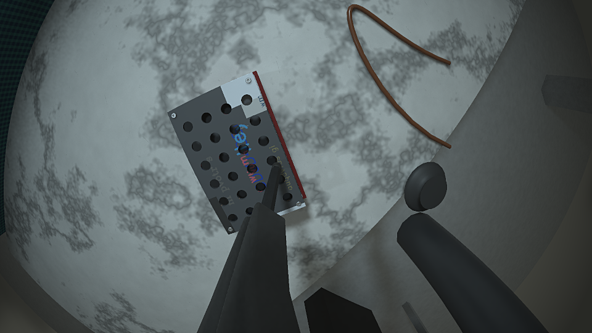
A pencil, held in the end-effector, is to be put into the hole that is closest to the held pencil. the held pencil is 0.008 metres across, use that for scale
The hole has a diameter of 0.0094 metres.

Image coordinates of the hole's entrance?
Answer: (271, 160)

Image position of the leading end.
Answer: (276, 166)

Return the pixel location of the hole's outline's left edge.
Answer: (266, 161)

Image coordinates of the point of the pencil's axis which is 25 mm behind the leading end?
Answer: (274, 177)

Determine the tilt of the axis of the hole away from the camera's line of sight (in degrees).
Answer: 15

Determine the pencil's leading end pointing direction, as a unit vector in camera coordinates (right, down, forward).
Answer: [0.00, -0.33, 0.94]

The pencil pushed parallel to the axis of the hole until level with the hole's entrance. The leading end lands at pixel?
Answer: (276, 164)

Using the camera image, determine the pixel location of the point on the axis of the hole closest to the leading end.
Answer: (272, 163)

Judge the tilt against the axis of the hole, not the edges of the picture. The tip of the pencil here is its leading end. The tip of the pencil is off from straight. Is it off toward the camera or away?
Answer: toward

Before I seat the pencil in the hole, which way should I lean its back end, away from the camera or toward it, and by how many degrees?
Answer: Toward the camera, by 2 degrees.

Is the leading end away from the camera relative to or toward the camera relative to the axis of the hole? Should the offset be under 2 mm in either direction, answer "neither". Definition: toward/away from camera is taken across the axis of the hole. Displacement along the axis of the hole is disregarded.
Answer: away

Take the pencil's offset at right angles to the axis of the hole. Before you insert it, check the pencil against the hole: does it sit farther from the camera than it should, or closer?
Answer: Farther

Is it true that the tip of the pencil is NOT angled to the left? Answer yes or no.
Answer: yes

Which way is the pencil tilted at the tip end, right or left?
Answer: Right

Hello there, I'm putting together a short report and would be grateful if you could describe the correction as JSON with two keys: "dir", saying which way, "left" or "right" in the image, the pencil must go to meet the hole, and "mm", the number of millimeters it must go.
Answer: {"dir": "left", "mm": 3.9}

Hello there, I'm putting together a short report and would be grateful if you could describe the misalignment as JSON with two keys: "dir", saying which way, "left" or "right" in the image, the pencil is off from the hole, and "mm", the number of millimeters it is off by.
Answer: {"dir": "right", "mm": 3.9}
